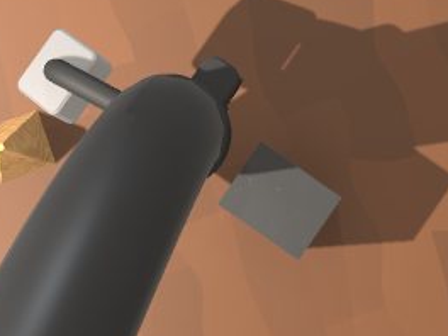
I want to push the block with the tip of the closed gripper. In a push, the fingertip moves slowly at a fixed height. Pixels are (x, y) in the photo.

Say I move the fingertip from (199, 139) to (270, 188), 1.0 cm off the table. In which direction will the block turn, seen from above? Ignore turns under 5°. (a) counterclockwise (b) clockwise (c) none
c
